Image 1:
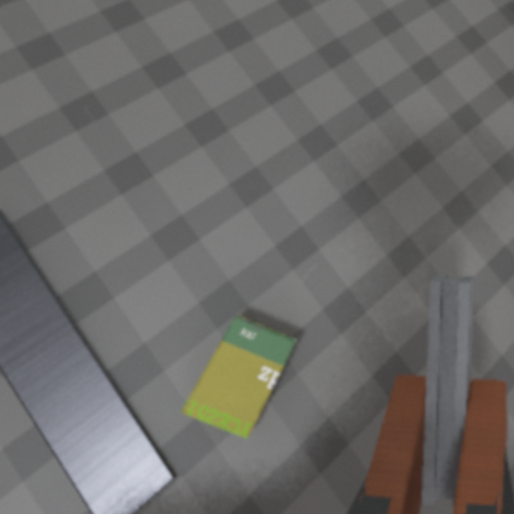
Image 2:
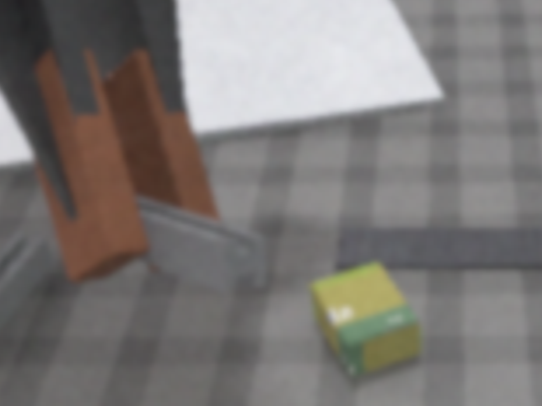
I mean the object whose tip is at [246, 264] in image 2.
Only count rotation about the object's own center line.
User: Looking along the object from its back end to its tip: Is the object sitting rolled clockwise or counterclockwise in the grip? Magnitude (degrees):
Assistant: 0.0 deg
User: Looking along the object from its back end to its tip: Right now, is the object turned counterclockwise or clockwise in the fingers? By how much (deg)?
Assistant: 0.0 deg
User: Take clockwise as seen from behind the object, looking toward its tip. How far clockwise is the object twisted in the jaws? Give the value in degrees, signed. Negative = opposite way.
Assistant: 0.0
